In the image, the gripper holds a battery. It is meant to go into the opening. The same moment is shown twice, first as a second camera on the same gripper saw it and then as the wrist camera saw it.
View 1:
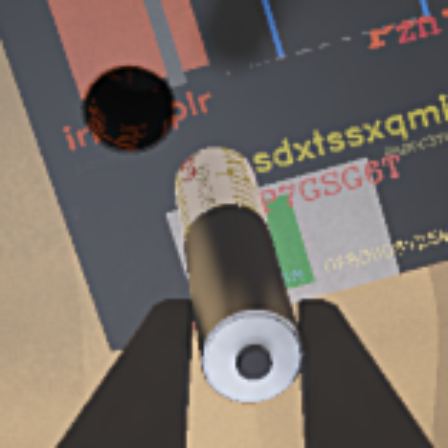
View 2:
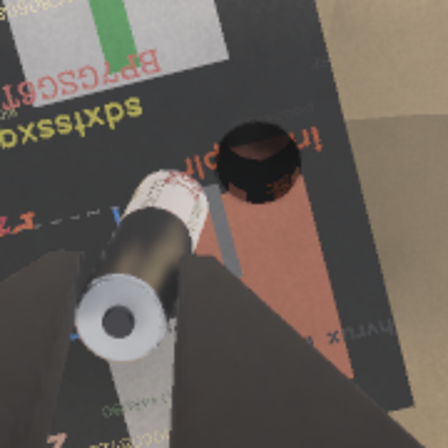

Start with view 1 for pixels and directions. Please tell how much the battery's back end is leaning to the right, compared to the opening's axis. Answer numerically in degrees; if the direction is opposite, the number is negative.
5
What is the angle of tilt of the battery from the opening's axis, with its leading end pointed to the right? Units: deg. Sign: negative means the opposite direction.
-5
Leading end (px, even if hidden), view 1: (214, 183)
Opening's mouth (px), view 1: (129, 109)
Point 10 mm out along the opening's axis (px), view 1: (125, 134)
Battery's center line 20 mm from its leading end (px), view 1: (229, 252)
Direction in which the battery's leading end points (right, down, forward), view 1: [-0.10, -0.26, 0.96]
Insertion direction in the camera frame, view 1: [-0.02, -0.26, 0.96]
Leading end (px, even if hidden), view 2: (170, 205)
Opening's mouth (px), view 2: (258, 164)
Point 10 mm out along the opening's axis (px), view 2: (259, 182)
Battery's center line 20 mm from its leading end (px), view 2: (150, 250)
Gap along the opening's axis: 25.8 mm
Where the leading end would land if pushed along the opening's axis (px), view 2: (178, 156)
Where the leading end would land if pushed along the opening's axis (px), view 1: (214, 114)
